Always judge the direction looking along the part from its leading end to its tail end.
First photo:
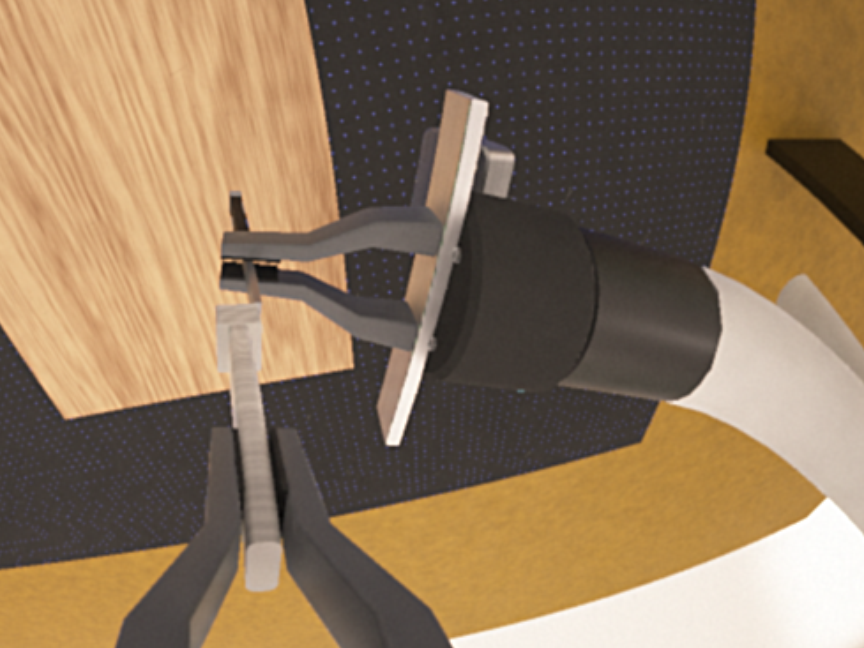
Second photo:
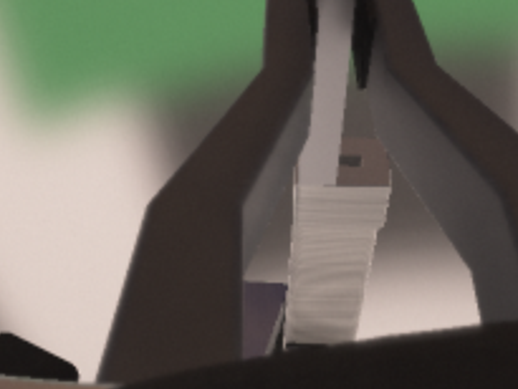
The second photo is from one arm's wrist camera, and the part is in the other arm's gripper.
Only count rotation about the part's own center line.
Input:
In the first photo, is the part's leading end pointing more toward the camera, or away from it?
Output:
Away

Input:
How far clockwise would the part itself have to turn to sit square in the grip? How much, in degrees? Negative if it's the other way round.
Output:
-4
